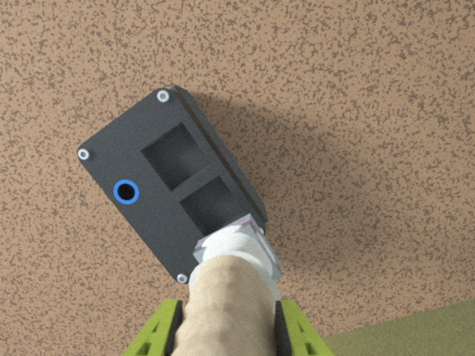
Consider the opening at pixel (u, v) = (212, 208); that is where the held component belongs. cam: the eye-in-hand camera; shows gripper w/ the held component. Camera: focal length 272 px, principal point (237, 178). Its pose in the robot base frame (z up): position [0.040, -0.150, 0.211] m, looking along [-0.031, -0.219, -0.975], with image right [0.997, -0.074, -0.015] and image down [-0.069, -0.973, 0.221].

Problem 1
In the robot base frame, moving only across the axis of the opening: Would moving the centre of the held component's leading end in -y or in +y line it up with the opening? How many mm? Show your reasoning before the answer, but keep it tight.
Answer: Move right ≈ -17.2 mm, along [0.98, -0.22, 0.00]
Move away from the camera ≈ -7.7 mm, along [-0.22, -0.98, 0.00]
y: -17.2 × -0.22 + -7.7 × -0.98 = 11.3 mm
Final answer: +y, 11.3 mm
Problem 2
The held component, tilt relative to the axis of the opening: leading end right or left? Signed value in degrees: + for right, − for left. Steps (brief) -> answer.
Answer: Leading end at (239, 249)
50 mm back along its center line: (230, 333)
If it were straight, that would be at (238, 328)
The difference has a component of 7.1 px left
At about 3.27 px/mm, that's 7.1 / 3.27 = 2.2 mm
Its back end leans asin(2.2 / 50) = 3° that way, so its leading end points right
Final answer: 3
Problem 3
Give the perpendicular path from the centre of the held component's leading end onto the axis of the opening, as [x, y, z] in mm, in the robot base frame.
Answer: [-15.0, 11.4, 0.0]
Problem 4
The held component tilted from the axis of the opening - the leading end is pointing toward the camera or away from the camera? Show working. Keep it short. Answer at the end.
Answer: Leading end at (239, 249)
50 mm back along its center line: (230, 333)
If it were straight, that would be at (238, 328)
The difference has a component of 5.9 px away from the camera
At about 2.79 px/mm, that's 5.9 / 2.79 = 2.1 mm
Its back end leans asin(2.1 / 50) = 2° that way, so its leading end points toward the camera
Final answer: toward
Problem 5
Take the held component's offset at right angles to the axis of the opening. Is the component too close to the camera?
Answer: No.
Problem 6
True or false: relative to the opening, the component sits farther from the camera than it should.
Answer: True
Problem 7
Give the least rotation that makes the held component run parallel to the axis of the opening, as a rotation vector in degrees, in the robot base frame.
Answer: [-2, 3, 0]
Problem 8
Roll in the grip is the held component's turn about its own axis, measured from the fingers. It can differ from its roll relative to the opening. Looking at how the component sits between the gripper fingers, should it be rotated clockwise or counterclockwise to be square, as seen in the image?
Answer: Clockwise
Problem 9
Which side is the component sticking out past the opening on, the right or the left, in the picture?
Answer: right
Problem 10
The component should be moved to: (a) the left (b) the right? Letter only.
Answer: a
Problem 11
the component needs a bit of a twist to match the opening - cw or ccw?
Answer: ccw
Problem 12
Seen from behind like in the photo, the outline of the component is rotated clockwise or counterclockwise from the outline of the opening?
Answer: clockwise
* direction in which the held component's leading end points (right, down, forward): [0.06, -0.25, 0.96]
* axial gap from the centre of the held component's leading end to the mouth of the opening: 30.4 mm
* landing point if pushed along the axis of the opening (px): (239, 225)
